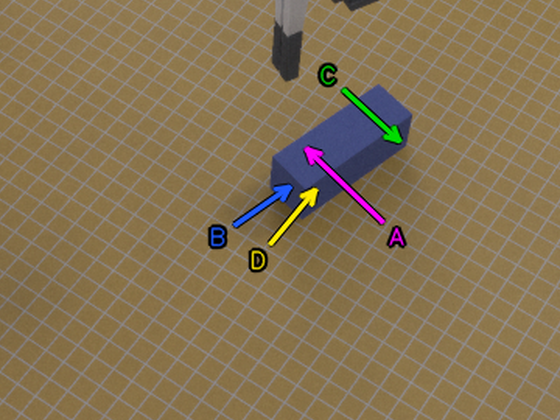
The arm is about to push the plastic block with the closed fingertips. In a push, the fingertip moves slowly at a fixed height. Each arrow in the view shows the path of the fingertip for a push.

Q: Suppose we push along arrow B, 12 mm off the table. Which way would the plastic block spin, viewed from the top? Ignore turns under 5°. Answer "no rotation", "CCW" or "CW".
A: no rotation
